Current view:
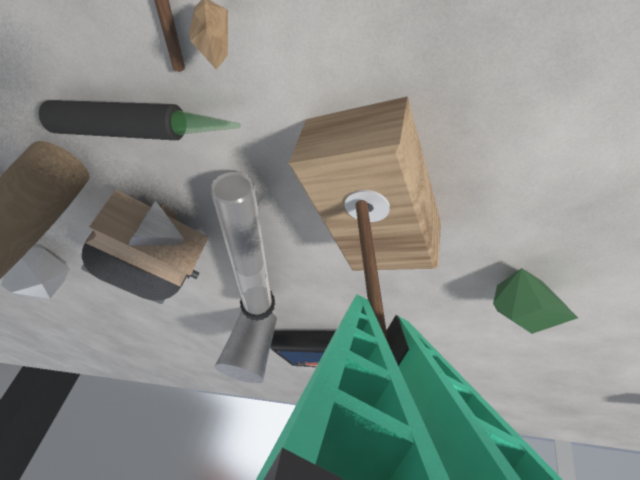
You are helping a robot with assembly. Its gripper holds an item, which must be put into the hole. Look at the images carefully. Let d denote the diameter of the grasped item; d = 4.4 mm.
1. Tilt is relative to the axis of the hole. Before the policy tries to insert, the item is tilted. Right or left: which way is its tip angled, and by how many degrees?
Left, 16 degrees
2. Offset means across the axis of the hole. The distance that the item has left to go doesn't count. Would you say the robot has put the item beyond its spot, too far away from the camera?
No
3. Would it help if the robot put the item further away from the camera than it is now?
Yes
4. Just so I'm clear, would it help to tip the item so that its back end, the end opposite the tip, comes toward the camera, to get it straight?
Yes
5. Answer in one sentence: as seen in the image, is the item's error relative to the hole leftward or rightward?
Its error is leftward.
